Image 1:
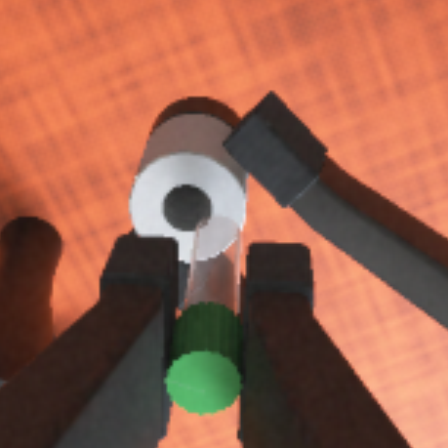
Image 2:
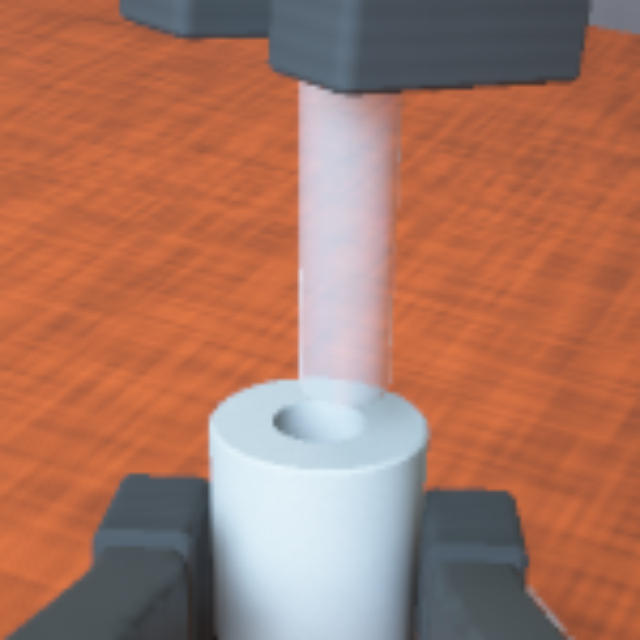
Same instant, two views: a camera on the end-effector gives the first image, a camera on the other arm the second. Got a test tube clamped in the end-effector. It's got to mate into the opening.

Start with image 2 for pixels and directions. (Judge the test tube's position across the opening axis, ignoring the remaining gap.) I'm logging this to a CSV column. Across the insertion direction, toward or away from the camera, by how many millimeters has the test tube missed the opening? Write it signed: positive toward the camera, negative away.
6

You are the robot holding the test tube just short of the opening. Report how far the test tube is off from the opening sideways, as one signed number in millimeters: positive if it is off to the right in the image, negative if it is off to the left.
+2 mm
